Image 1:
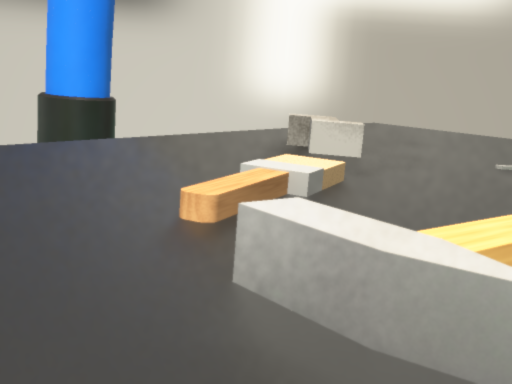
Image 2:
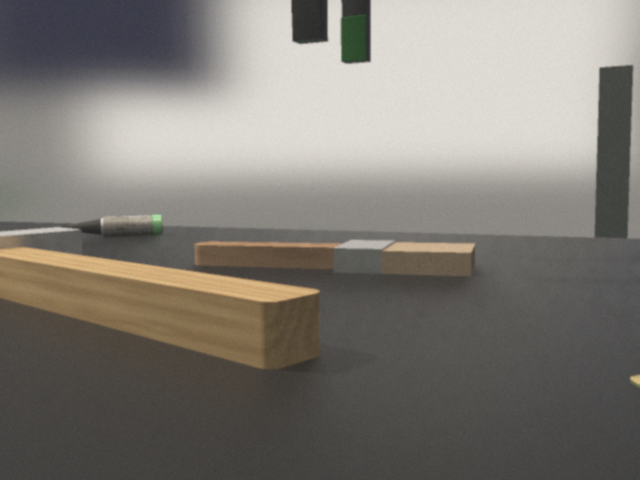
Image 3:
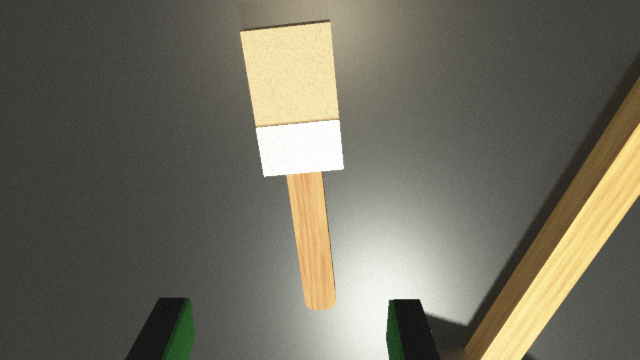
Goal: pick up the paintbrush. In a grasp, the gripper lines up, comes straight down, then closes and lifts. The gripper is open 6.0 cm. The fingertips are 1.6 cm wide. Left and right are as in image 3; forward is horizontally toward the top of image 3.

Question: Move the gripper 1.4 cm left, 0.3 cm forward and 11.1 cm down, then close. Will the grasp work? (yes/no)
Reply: no

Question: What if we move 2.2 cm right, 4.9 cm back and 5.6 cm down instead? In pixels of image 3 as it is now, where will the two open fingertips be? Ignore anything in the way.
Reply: [283, 319] and [414, 319]

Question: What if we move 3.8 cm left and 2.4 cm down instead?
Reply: [103, 272] and [272, 273]

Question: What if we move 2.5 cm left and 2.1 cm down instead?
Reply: [137, 277] and [309, 278]

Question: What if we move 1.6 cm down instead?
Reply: [204, 286] and [381, 287]
